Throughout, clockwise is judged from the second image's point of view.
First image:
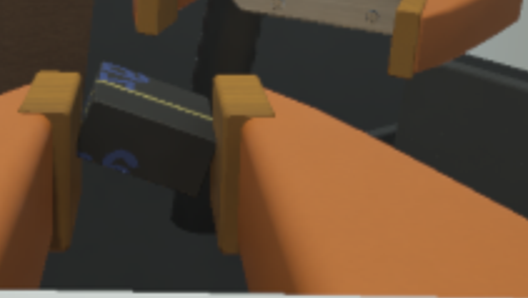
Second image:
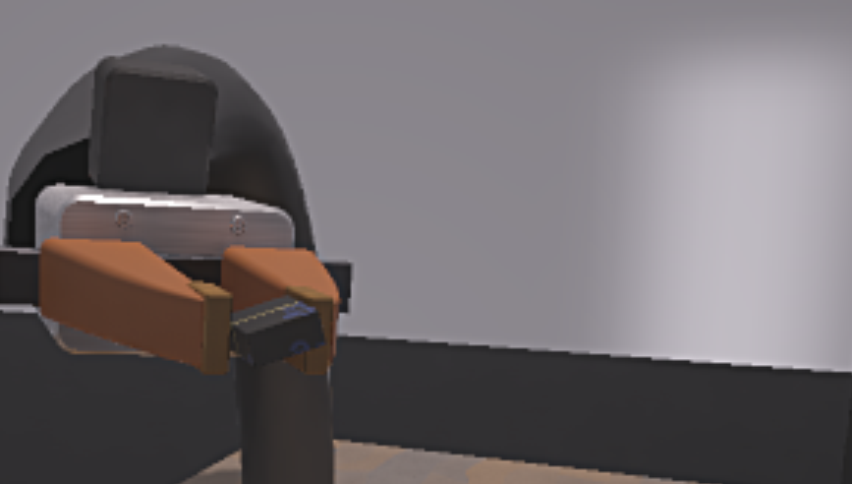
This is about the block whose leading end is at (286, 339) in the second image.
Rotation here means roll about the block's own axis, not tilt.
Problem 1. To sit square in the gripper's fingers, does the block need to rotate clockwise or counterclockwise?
Clockwise

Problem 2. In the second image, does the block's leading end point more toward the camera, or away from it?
Toward
